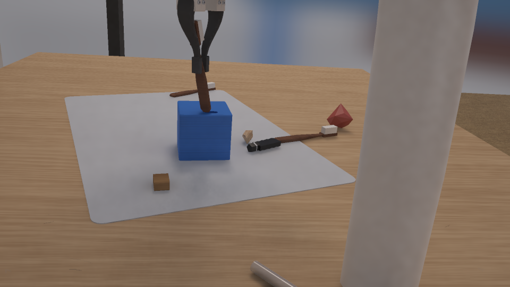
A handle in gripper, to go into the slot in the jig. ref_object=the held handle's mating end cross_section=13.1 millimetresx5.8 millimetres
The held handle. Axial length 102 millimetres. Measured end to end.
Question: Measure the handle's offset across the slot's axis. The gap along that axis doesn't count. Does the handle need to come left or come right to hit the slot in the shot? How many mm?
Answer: Right, 6 mm
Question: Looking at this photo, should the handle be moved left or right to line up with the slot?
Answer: It should be moved right.
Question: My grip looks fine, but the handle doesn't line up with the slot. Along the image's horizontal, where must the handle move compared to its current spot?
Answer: To the right of it.
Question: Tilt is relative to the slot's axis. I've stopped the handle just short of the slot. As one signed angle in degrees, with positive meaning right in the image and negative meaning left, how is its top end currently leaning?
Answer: -9.9°
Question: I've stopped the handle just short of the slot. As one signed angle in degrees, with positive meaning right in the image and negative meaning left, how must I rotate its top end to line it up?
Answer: 9.9°
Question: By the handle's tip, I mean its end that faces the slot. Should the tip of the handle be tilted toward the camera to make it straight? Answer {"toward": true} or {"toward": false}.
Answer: {"toward": true}
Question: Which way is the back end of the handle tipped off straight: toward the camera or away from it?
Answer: The back end is tipped toward the camera.
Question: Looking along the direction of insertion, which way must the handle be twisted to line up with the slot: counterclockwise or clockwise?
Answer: counterclockwise
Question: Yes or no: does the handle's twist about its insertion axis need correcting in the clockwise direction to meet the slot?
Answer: No
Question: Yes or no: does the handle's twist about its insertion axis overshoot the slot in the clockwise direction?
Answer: Yes
